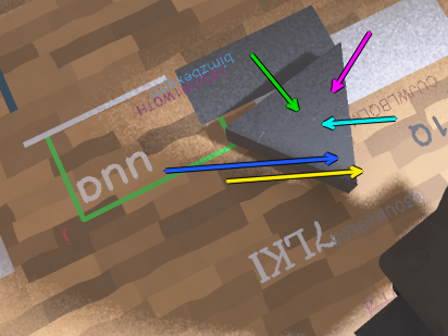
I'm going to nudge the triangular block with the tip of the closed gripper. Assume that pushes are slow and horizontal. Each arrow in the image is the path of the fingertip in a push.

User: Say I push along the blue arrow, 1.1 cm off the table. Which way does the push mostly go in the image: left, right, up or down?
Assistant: right

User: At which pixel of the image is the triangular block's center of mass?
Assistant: (305, 124)

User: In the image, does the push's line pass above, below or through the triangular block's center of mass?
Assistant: Below it

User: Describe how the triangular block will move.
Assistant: It slides, and turns counterclockwise by about 15° (seen from above).
